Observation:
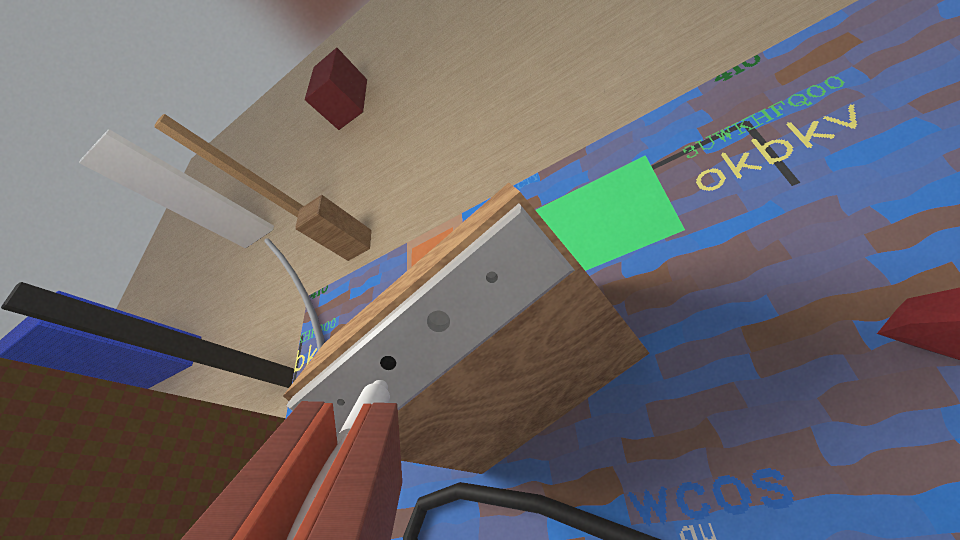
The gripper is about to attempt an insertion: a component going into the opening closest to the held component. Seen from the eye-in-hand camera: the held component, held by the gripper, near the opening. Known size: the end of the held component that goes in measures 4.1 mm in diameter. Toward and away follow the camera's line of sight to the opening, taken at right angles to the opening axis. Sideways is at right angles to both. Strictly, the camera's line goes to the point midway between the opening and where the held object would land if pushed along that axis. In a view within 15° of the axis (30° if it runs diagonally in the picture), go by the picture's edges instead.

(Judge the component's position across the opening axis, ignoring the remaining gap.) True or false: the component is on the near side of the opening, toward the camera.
False
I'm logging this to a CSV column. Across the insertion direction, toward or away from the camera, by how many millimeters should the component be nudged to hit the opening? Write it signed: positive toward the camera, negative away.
1.1
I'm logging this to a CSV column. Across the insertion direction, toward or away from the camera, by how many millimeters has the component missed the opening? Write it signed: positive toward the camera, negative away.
-1.1
